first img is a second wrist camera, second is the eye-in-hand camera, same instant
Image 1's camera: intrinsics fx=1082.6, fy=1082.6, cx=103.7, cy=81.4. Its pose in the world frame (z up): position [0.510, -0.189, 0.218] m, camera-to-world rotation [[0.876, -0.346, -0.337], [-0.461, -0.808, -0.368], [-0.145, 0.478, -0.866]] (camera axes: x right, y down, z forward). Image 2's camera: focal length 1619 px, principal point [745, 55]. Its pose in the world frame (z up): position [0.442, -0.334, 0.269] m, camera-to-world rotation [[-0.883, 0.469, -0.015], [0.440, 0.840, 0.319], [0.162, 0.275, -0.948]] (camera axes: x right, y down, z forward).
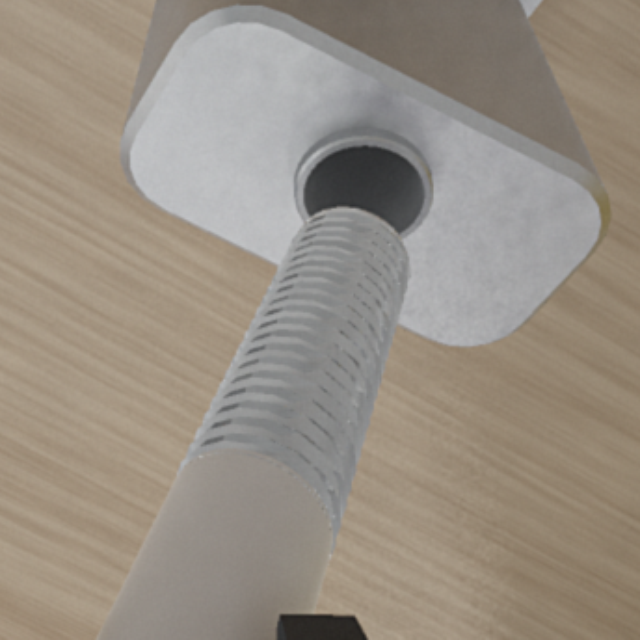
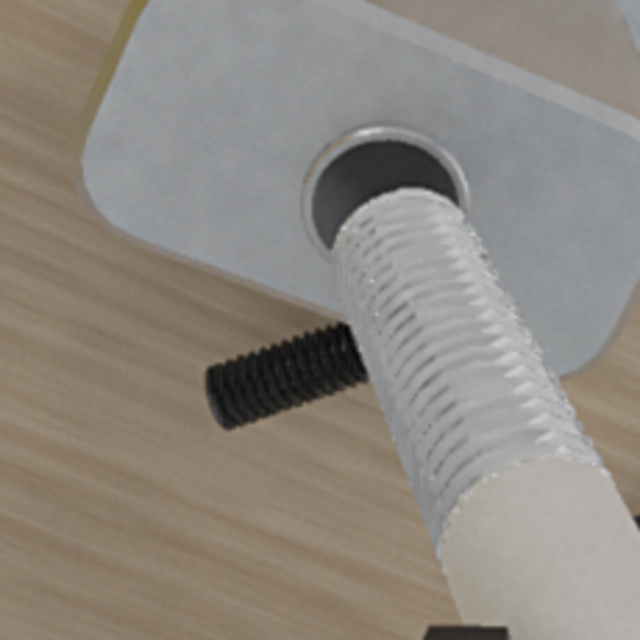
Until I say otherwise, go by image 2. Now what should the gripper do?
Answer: Swing the gripped bolt's tail end 15.0° left and 4.6° towards the camera, pivoting on its tip. Shift the gripped bolt 2.4 mm left and 0.7 mm away from the camera. Then guide it straight in.
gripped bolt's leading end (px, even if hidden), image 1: [350, 258]
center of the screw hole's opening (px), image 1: [363, 195]
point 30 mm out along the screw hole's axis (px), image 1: [378, 338]
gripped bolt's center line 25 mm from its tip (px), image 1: [309, 364]
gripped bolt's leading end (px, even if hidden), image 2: [402, 251]
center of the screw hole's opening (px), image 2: [385, 207]
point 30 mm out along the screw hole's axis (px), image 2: [371, 315]
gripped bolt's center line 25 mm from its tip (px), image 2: [457, 371]
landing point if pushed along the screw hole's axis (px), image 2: [406, 203]
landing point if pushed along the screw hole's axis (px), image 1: [345, 196]
